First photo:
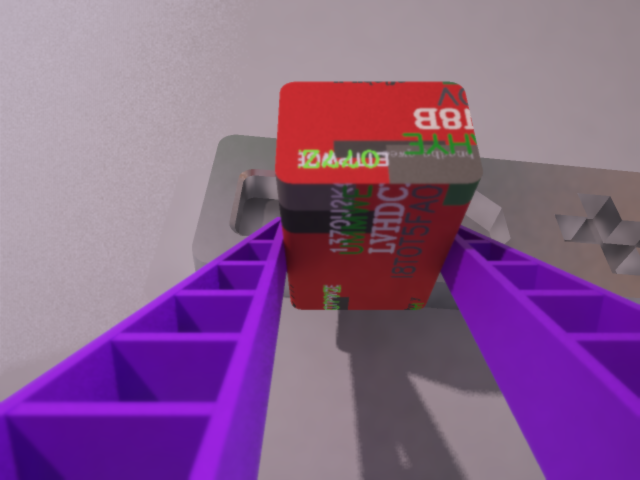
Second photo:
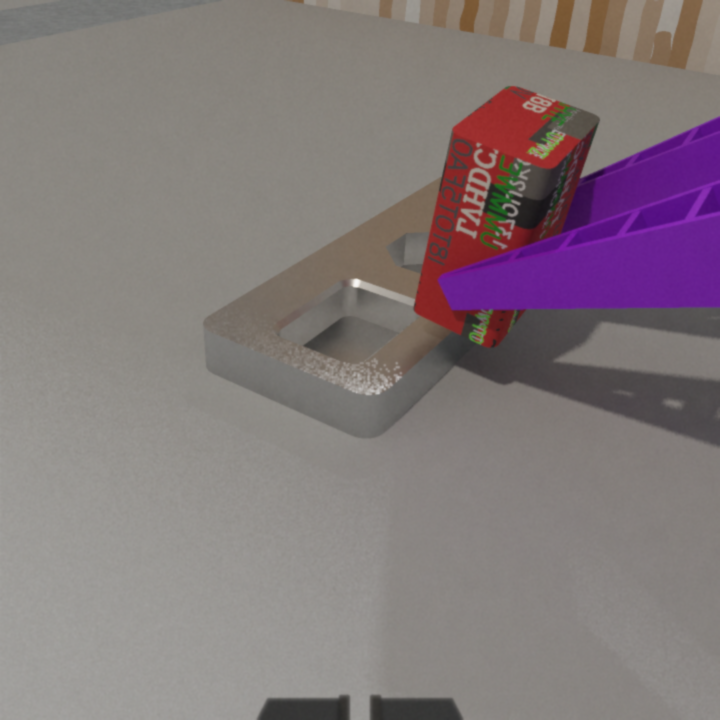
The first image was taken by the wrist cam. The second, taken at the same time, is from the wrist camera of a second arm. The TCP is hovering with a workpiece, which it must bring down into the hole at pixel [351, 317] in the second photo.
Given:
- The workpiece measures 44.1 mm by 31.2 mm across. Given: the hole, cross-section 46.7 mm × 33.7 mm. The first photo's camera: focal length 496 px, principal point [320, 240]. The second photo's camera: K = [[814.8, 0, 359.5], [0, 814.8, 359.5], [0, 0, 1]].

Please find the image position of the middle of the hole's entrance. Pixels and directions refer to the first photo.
[297, 204]

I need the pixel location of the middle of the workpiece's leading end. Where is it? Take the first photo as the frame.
[357, 266]

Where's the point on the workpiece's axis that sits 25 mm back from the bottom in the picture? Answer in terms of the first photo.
[362, 225]

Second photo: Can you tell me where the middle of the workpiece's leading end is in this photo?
[479, 298]

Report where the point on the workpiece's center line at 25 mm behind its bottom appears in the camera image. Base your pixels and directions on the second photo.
[496, 237]

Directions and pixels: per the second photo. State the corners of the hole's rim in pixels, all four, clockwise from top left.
[272, 330], [348, 279], [426, 306], [355, 363]

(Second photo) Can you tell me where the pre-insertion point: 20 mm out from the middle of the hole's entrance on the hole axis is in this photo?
[354, 266]

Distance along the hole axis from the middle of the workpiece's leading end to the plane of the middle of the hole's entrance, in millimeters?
11 mm

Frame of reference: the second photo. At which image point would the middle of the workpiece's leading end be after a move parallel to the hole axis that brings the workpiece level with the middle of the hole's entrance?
[475, 325]

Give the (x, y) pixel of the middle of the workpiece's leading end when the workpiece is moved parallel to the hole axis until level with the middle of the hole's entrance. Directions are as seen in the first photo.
[352, 285]

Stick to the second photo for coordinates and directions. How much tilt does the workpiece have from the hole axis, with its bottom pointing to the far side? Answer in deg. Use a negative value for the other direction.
+8

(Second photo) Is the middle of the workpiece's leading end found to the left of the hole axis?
no

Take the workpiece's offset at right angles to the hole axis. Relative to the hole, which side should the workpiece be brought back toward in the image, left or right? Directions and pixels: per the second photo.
Left

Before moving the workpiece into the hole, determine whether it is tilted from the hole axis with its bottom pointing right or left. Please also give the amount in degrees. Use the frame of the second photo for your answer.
left, 5 degrees

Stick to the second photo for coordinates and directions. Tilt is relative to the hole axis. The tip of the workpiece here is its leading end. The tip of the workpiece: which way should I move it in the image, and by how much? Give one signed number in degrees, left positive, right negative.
-5°

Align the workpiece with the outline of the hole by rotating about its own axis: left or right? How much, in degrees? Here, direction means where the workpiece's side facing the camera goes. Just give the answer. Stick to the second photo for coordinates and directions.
left, 2 degrees
